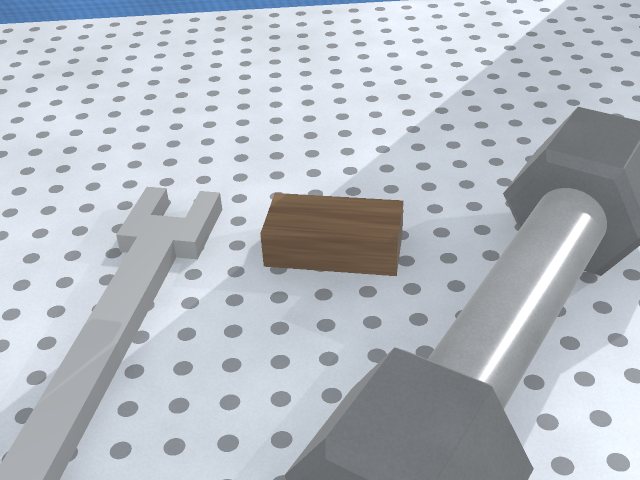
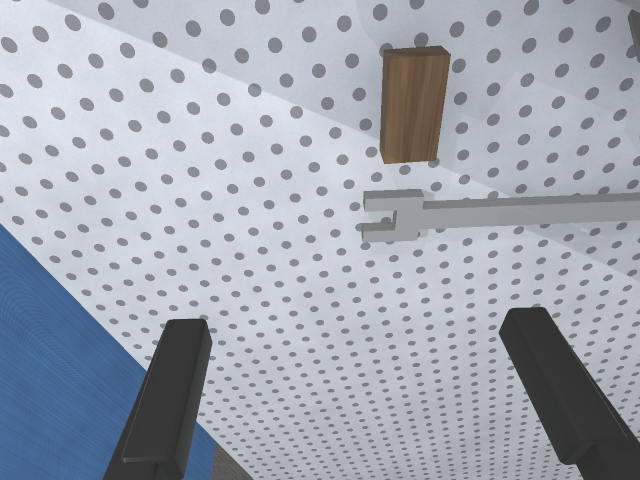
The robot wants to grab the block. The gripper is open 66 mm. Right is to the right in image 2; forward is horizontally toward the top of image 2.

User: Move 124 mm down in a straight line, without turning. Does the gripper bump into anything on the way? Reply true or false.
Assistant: true
